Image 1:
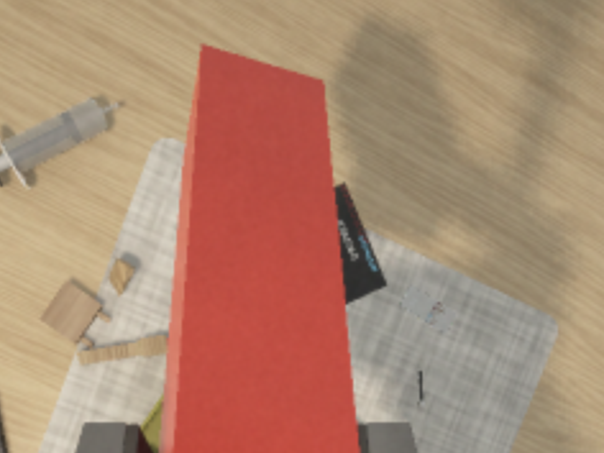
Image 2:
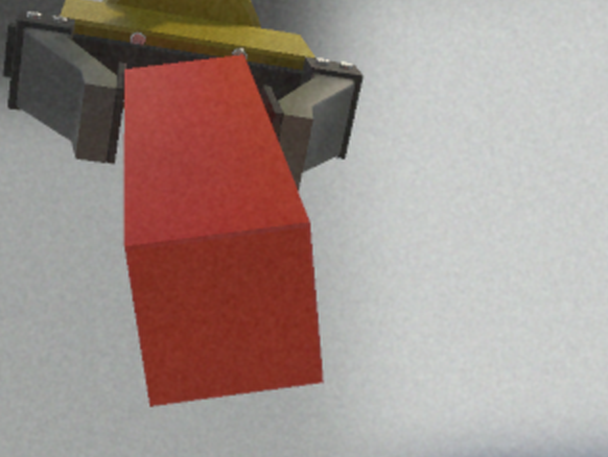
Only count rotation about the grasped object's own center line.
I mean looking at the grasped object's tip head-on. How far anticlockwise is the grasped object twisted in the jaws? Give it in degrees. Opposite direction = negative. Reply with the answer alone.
16
